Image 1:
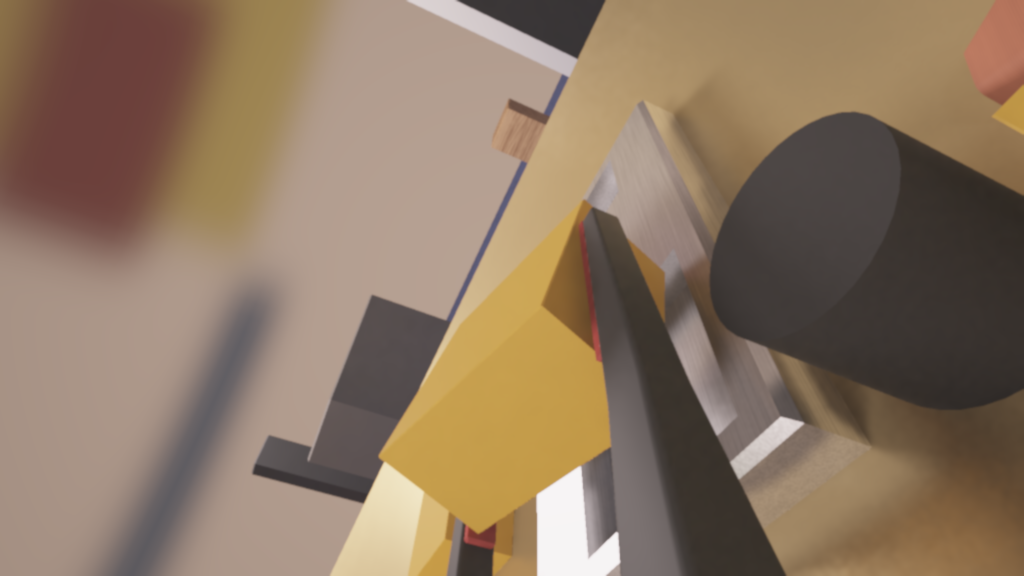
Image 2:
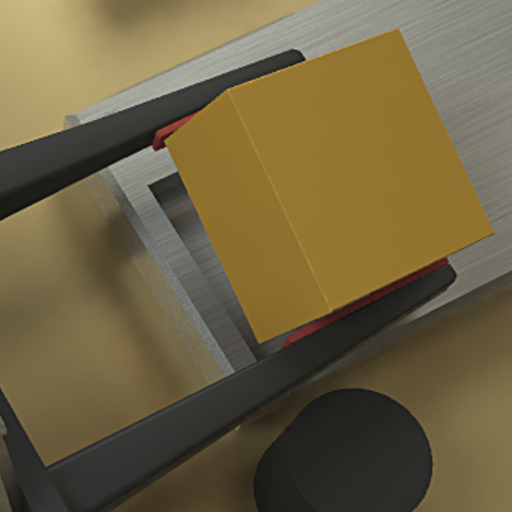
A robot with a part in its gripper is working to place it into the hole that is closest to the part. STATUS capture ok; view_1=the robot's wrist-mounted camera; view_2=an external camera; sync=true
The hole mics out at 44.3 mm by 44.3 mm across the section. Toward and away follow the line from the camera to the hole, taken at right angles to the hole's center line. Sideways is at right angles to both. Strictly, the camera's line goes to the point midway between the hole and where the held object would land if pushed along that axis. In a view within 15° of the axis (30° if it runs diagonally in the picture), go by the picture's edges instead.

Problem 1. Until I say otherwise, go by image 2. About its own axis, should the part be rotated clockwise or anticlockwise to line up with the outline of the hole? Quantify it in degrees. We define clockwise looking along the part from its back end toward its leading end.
0.5° clockwise
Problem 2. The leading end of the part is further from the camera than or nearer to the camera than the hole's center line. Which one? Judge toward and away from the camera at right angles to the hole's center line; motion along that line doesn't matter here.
nearer
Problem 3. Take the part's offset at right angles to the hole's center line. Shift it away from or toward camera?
Away
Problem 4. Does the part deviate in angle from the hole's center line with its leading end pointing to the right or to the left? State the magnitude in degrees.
19.8° left
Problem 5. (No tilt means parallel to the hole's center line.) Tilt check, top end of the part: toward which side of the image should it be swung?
Left
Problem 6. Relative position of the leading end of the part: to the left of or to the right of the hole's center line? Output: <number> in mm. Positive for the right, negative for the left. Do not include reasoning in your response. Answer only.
-2
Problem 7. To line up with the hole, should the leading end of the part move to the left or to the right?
right
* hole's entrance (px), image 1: (633, 396)
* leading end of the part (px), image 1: (579, 394)
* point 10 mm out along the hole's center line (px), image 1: (587, 380)
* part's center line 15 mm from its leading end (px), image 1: (518, 342)
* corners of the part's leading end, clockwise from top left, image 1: (531, 384), (665, 272), (664, 411), (479, 534)
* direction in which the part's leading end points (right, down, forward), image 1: [0.75, 0.64, 0.14]
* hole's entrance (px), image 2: (294, 227)
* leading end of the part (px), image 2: (292, 207)
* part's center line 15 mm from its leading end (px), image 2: (341, 178)
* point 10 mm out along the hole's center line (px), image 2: (308, 203)
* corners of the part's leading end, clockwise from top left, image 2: (163, 141), (324, 81), (413, 269), (258, 343)
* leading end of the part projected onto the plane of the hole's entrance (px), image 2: (276, 236)
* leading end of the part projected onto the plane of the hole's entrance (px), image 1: (636, 413)
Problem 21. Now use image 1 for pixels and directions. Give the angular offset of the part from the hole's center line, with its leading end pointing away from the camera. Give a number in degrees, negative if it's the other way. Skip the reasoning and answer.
-1.2
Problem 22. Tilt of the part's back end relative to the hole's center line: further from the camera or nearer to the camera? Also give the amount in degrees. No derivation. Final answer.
1.2° further
